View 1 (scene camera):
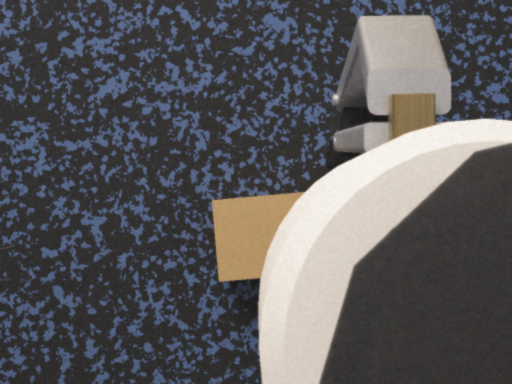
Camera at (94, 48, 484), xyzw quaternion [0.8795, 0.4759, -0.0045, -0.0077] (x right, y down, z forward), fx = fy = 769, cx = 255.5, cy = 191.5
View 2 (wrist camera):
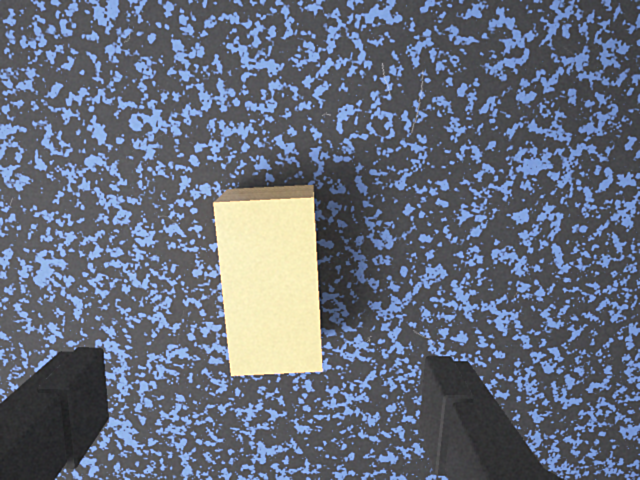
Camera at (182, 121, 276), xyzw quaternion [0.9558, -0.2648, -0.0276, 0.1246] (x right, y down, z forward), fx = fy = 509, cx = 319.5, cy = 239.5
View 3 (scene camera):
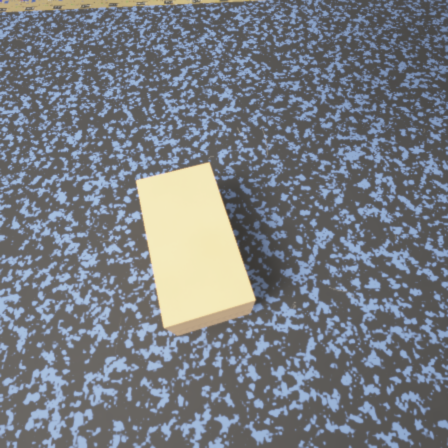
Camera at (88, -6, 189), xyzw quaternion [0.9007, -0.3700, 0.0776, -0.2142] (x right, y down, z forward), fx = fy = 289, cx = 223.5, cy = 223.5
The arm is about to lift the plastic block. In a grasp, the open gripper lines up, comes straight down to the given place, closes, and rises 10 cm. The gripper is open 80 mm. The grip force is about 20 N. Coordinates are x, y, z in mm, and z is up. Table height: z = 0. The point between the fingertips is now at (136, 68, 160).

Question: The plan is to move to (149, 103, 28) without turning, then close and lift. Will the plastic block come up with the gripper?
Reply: No.
